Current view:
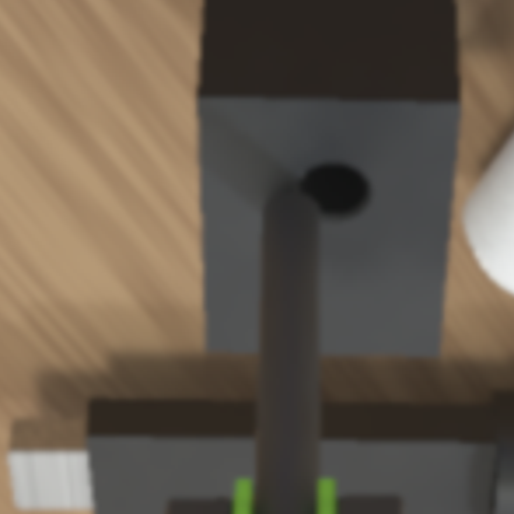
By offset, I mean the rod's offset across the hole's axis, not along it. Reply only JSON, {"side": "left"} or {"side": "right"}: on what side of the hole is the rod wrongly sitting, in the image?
{"side": "left"}

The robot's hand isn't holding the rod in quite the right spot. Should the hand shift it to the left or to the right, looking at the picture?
It should shift it to the right.

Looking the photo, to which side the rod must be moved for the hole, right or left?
Right

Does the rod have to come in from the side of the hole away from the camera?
Yes

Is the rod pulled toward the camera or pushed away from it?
pushed
